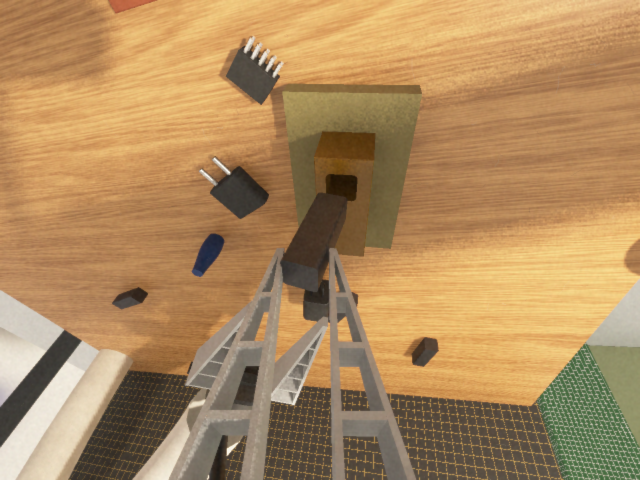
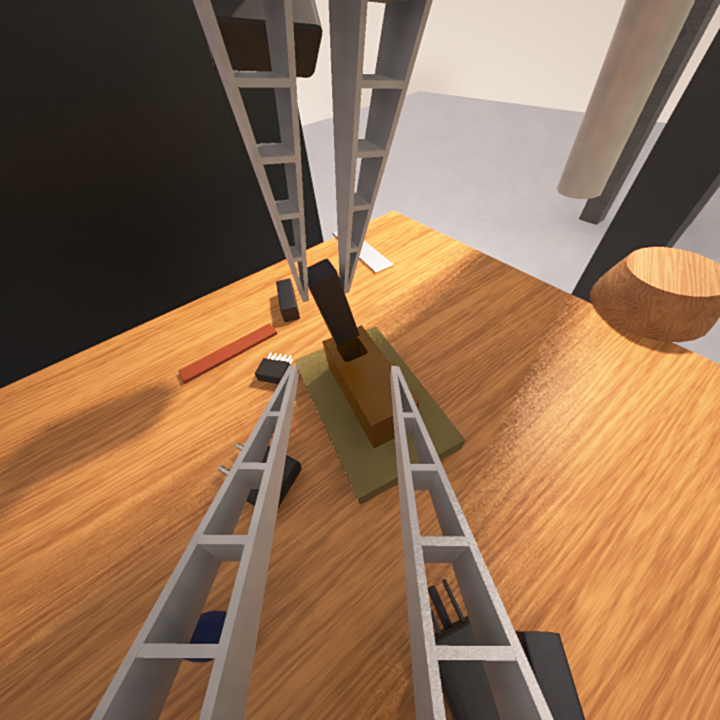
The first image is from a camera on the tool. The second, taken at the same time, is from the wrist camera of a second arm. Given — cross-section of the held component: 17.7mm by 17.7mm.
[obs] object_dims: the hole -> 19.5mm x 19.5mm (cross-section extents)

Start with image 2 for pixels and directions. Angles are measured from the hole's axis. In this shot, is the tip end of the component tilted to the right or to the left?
It's tilted to the right.
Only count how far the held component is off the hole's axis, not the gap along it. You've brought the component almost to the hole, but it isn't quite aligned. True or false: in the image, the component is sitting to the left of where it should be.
True
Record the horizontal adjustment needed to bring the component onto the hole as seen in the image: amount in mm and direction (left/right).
3.4 mm right
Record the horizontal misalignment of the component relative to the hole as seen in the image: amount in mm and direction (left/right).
3.4 mm left
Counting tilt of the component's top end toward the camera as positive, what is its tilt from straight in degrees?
2°
